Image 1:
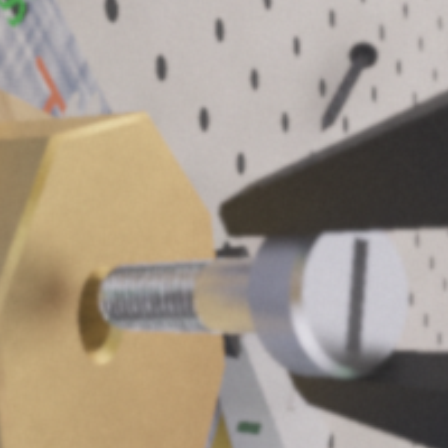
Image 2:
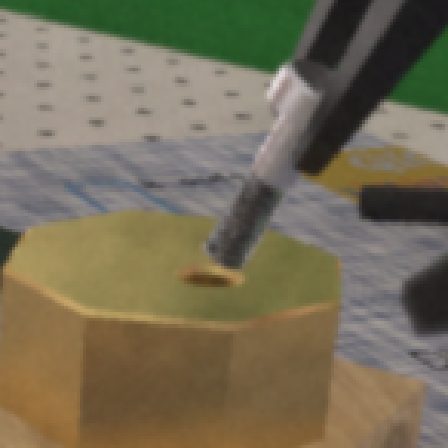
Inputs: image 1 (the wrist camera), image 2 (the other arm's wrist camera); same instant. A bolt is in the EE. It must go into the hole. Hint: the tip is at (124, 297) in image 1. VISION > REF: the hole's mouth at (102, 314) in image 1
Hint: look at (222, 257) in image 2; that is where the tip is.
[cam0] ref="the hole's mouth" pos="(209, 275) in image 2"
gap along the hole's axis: 4 mm
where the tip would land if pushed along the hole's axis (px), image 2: (220, 282)
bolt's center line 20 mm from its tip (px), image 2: (280, 163)
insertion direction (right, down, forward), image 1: [-0.82, 0.00, 0.57]
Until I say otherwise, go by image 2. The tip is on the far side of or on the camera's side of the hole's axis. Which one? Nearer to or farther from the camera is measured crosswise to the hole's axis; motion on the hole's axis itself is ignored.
camera's side
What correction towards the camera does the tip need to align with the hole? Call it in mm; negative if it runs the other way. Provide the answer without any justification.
-3
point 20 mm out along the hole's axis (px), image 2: (219, 163)
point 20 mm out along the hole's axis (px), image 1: (256, 321)
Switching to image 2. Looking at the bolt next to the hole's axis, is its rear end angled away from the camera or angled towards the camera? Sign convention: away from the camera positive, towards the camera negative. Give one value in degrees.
-10
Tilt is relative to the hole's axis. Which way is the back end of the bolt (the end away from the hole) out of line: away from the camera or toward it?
Toward it
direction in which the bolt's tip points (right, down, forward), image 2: [-0.43, 0.73, 0.53]
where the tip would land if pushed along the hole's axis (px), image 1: (91, 296)
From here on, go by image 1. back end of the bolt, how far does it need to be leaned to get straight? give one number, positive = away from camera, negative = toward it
+26°
